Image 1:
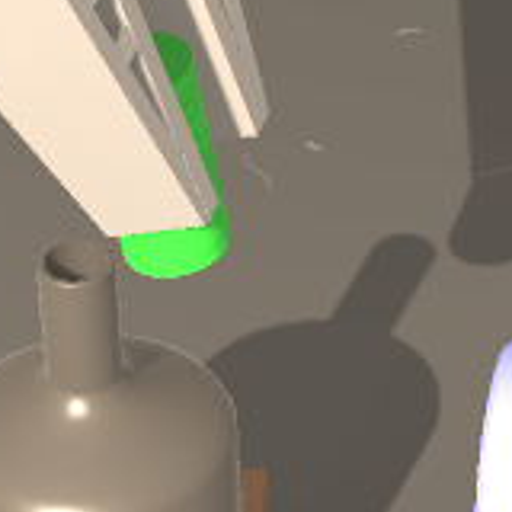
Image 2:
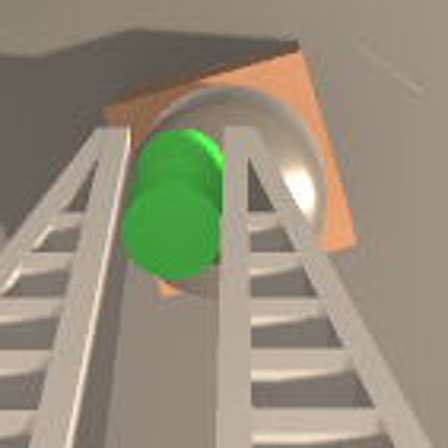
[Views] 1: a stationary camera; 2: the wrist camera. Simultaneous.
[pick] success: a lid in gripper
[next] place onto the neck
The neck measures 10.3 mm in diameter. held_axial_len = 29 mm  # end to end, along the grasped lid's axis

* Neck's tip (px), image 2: [212, 239]

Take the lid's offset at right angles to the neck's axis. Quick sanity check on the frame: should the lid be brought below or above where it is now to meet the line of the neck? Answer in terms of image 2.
Below
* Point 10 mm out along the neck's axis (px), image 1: [70, 200]

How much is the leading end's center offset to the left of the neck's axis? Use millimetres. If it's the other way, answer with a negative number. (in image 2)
5.0

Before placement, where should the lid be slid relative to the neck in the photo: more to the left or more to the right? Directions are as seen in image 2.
It should be slid more to the right.
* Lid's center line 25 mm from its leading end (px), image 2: [174, 221]
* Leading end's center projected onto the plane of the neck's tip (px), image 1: [178, 255]
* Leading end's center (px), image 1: [177, 244]
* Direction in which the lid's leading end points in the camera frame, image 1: [0.09, 0.80, 0.60]

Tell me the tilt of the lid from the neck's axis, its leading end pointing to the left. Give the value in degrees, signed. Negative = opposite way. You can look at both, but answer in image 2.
3
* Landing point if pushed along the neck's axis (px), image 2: [182, 167]
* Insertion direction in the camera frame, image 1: [-0.04, 0.81, 0.58]
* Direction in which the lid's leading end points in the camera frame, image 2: [-0.01, -0.26, 0.97]
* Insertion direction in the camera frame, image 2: [0.05, -0.15, 0.99]

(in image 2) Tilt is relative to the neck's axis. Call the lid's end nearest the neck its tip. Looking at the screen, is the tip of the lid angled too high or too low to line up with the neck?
Too high

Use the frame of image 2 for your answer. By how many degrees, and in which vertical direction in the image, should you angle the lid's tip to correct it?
7° down
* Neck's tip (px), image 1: [75, 261]
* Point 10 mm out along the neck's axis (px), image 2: [208, 255]
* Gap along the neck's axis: 1.8 mm
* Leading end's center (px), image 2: [181, 169]
